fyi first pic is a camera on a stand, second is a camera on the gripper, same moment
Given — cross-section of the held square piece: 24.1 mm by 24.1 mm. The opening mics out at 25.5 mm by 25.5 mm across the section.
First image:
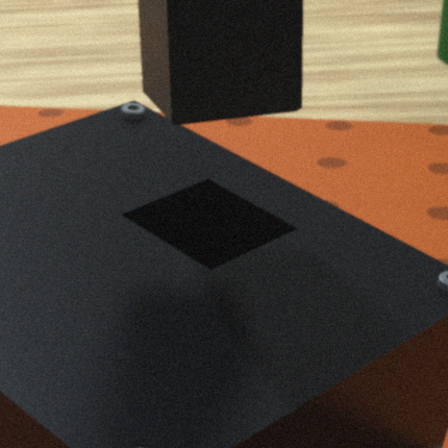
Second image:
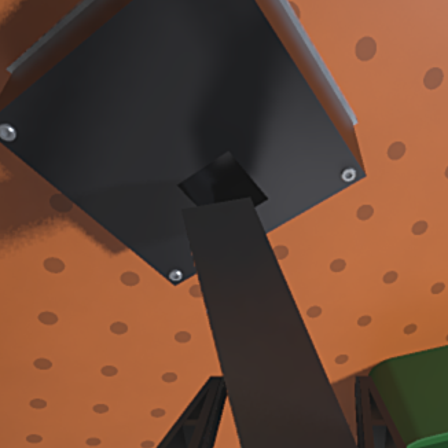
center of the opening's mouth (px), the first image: (209, 221)
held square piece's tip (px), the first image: (219, 103)
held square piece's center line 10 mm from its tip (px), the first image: (218, 49)
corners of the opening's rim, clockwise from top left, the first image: (120, 214), (207, 178), (298, 228), (210, 270)
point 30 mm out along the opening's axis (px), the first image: (227, 81)
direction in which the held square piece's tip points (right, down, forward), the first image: [0.06, 0.89, 0.46]
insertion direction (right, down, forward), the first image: [-0.06, 0.78, 0.62]
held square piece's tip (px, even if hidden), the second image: (221, 231)
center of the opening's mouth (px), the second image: (223, 192)
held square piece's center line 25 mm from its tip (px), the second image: (234, 271)
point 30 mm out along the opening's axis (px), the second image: (222, 241)
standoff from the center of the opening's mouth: 25.8 mm
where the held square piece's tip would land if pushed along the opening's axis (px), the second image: (222, 189)
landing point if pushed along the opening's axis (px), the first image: (204, 222)
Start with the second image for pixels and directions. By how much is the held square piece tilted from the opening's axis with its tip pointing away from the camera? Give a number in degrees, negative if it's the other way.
7
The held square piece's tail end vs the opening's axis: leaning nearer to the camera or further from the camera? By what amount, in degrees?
7° nearer
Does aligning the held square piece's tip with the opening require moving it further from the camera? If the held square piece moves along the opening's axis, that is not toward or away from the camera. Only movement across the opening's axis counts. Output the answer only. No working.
yes
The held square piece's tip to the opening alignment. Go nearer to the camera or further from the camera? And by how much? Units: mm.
1.0 mm further
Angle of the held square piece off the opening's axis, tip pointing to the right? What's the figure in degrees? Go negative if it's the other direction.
-11
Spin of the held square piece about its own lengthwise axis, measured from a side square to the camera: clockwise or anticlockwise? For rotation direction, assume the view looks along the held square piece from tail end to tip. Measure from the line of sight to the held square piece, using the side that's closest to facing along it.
clockwise
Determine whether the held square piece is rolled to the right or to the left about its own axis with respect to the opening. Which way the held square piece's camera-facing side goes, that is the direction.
right
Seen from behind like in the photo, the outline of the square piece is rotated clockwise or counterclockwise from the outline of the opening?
clockwise
